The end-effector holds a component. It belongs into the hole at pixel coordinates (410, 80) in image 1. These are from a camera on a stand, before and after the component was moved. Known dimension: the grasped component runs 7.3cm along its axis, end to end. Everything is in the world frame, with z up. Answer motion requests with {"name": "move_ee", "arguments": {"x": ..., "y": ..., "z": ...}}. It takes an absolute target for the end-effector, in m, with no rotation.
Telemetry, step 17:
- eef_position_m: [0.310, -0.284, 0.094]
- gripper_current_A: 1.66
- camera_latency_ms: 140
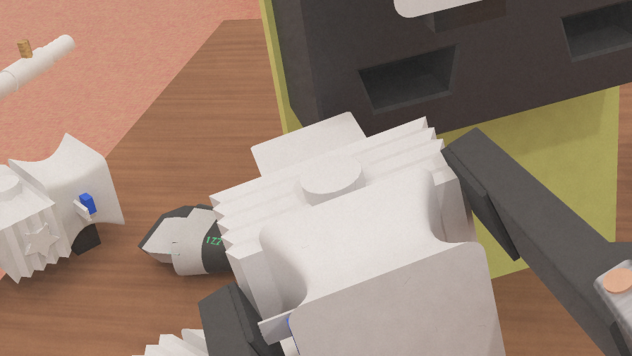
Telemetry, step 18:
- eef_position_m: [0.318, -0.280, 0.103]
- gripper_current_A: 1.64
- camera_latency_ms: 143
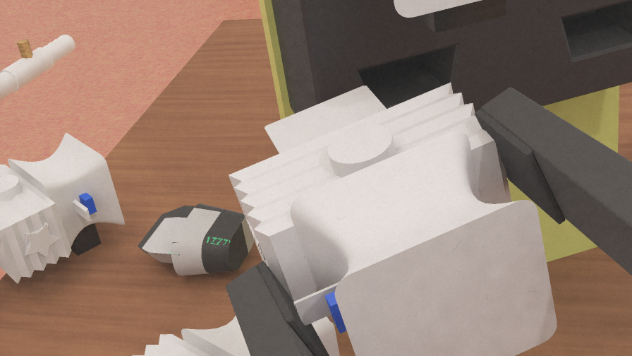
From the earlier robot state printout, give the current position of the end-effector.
[0.318, -0.280, 0.103]
